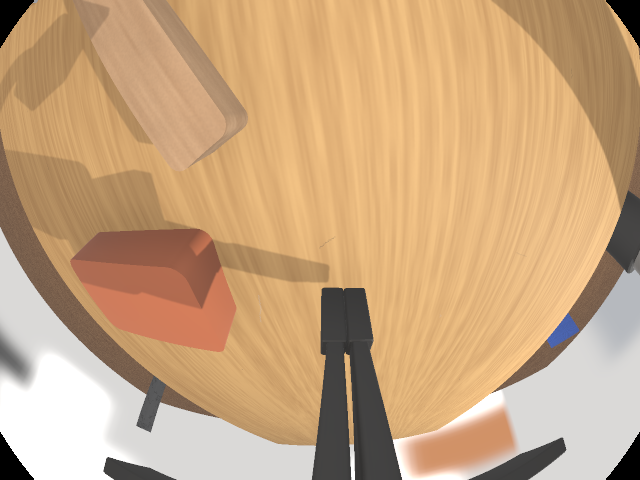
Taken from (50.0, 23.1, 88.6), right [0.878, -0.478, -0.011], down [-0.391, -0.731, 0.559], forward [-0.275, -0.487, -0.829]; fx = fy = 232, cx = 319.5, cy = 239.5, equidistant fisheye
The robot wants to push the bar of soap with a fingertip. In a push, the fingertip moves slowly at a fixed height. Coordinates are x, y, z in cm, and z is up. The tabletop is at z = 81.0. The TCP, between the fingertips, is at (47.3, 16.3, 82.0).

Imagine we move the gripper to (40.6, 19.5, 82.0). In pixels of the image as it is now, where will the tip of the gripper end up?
(187, 293)

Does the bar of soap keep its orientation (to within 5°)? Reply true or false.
true

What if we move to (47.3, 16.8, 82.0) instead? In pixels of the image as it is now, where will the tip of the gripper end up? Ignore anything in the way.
(336, 288)
